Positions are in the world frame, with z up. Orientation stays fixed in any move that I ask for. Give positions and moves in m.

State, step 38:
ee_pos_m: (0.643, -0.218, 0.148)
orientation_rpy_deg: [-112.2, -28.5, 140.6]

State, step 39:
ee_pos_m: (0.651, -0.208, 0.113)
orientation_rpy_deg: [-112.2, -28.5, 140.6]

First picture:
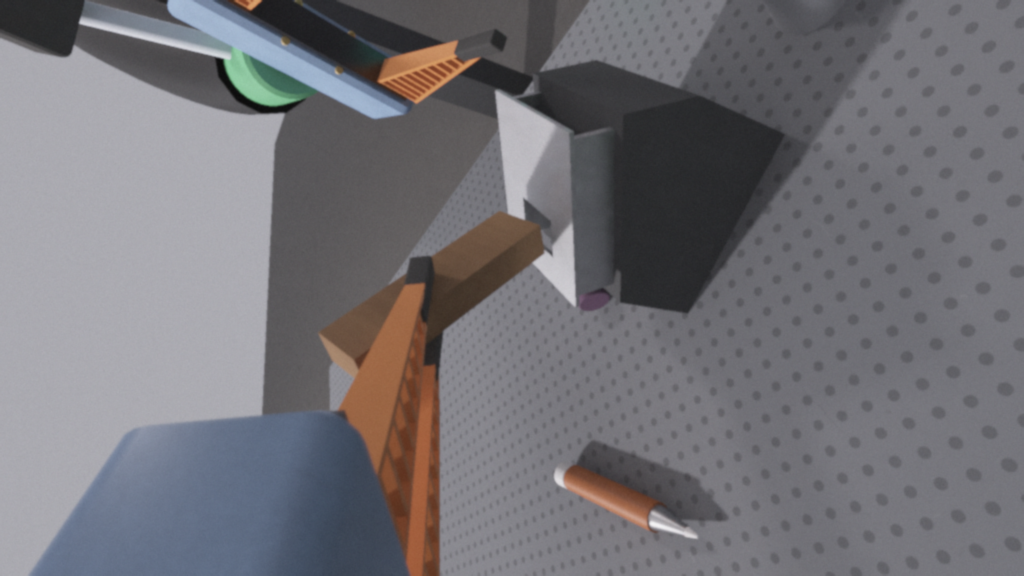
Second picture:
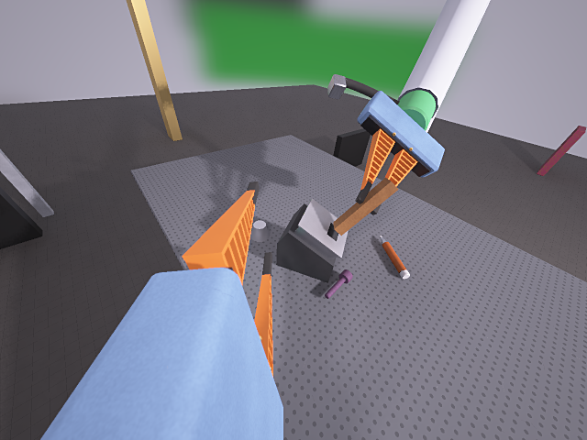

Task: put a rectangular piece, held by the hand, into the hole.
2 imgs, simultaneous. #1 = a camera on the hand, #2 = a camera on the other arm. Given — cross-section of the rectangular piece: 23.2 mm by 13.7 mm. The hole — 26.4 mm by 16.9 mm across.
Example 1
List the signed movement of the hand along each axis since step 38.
(0.008, 0.010, -0.035)
